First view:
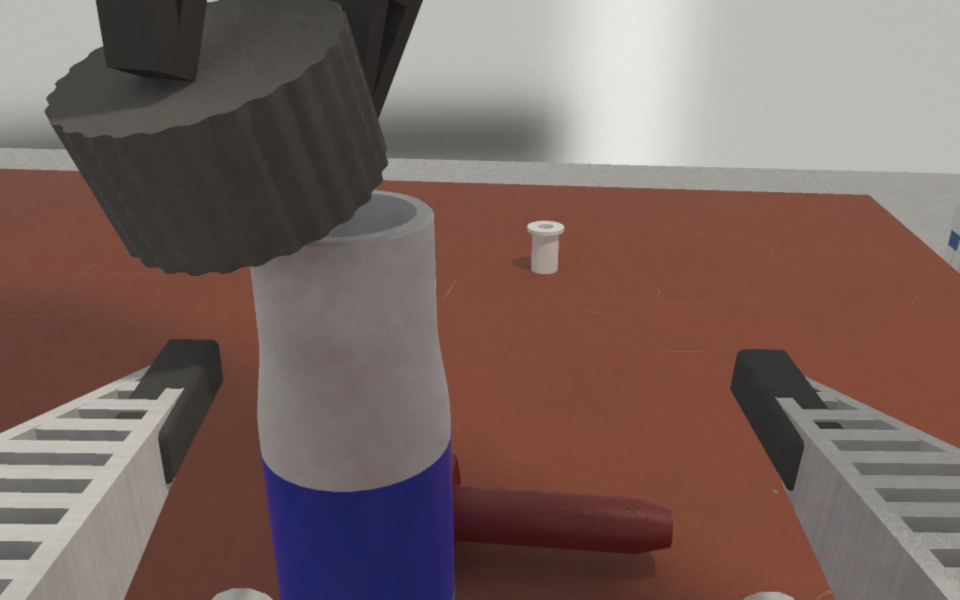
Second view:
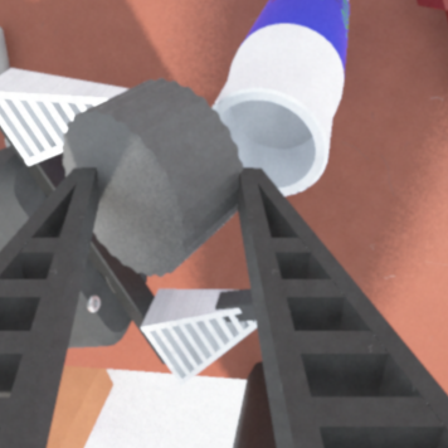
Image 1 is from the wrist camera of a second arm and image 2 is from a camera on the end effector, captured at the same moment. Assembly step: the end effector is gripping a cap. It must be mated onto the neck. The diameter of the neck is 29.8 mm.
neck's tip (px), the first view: (340, 213)
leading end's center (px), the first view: (256, 186)
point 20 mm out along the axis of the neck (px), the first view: (331, 85)
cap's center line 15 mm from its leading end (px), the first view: (212, 87)
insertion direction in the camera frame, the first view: [0.00, 0.92, 0.39]
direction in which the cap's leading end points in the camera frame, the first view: [0.18, 0.73, 0.66]
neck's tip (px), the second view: (262, 145)
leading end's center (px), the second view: (178, 153)
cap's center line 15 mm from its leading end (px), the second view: (132, 184)
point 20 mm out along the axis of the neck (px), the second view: (244, 198)
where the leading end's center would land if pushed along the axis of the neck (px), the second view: (190, 133)
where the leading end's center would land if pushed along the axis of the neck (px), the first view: (263, 246)
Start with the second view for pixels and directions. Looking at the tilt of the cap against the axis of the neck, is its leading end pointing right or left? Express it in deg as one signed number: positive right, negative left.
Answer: 20
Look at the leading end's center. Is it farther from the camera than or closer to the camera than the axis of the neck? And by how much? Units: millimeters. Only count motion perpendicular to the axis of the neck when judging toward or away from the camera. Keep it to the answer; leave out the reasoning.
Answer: farther, 6.6 mm
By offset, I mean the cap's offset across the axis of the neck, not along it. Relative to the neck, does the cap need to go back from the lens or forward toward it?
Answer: Forward toward the lens, 6.6 mm.
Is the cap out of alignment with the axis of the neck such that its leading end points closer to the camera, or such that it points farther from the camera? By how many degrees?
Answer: closer, 7°
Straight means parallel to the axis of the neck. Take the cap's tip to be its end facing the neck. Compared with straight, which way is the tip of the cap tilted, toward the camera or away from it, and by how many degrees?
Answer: Toward the camera, 7°
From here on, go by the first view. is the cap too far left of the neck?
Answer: yes
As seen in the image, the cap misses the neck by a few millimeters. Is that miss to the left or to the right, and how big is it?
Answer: To the left, 11.8 mm
